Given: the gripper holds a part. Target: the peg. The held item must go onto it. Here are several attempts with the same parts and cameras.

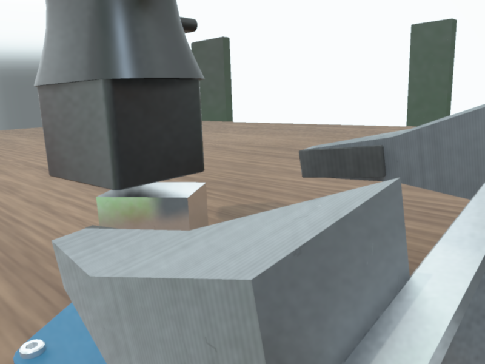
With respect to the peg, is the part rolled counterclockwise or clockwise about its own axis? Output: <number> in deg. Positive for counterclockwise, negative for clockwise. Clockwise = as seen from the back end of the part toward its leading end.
-31
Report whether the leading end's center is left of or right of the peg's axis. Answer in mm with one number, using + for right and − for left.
-6.9
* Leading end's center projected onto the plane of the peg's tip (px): (128, 188)
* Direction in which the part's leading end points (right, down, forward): [0.04, 0.98, 0.21]
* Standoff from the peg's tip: 4.3 mm

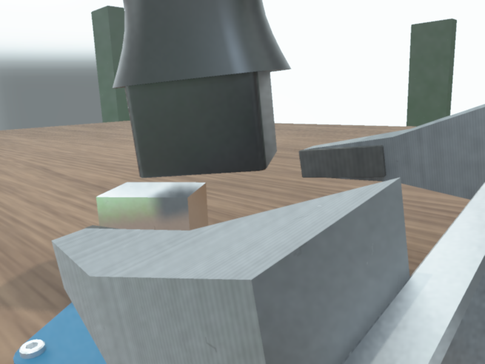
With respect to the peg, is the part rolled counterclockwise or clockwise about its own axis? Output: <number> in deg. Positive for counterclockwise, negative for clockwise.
-1
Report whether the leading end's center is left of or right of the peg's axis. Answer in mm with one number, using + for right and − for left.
+16.8
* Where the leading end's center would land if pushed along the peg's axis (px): (214, 180)
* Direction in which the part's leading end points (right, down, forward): [0.10, 0.97, 0.24]
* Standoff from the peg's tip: 5.0 mm

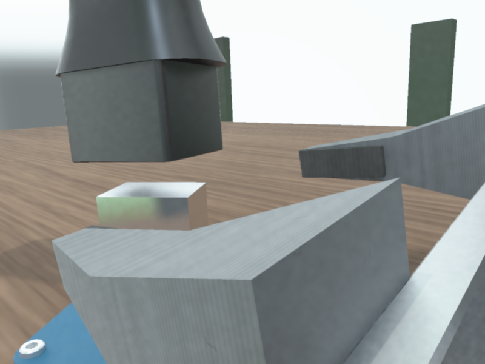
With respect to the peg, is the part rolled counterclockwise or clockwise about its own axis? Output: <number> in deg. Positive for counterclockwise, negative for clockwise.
-17
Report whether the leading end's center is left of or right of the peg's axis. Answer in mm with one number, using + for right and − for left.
-0.3
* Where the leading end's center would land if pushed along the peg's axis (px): (152, 182)
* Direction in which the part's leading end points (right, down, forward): [0.06, 0.98, 0.17]
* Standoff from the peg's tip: 7.9 mm

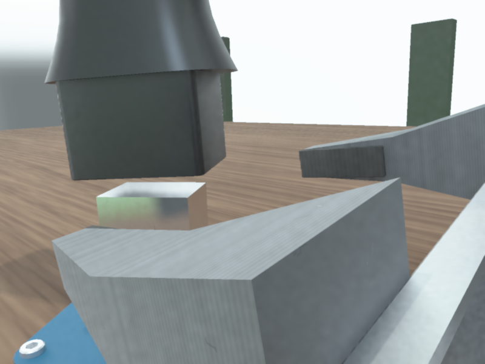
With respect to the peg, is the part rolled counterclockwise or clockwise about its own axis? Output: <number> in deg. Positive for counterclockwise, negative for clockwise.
0
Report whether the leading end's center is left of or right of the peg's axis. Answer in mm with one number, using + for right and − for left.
+0.8
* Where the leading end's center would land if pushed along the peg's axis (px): (156, 187)
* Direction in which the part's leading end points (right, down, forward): [0.07, 0.97, 0.22]
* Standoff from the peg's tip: 5.6 mm

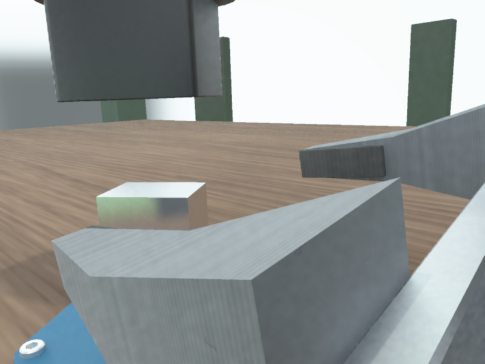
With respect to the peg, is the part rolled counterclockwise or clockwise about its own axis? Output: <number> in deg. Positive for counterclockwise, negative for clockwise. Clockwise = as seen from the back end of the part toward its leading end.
0
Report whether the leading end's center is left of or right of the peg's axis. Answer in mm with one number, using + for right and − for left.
0.0
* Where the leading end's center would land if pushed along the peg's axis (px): (154, 189)
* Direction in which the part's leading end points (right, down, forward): [0.04, 0.98, 0.21]
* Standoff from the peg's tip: 23.9 mm

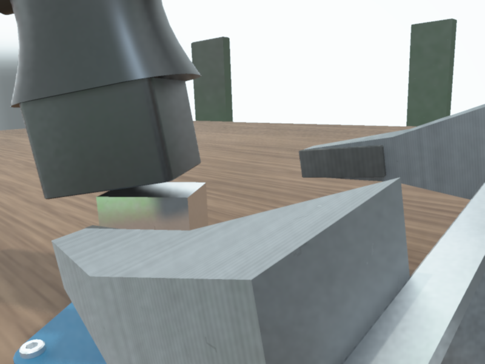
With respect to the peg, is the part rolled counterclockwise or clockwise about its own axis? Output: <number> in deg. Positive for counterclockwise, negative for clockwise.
0
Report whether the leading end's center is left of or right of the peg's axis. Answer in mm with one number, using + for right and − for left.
-6.3
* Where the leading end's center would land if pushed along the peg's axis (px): (130, 188)
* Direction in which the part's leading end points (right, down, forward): [0.17, 0.97, 0.18]
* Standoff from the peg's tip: 2.5 mm

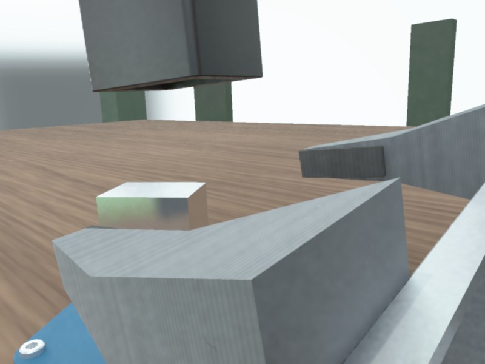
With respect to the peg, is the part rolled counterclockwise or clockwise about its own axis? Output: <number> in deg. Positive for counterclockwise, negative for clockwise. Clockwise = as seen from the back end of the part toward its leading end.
-23
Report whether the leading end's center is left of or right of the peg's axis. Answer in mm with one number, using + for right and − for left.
+8.4
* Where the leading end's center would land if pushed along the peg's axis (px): (186, 190)
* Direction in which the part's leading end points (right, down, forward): [0.09, 0.98, 0.18]
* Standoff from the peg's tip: 27.1 mm

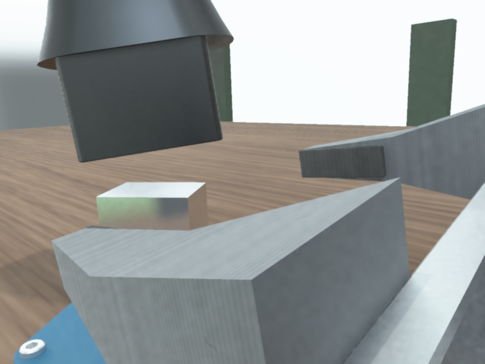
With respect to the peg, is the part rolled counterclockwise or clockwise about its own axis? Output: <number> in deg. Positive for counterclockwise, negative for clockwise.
+14
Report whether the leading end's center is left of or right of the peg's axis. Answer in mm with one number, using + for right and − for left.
+2.0
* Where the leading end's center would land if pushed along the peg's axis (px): (161, 187)
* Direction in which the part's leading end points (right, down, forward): [0.15, 0.97, 0.19]
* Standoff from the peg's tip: 11.5 mm
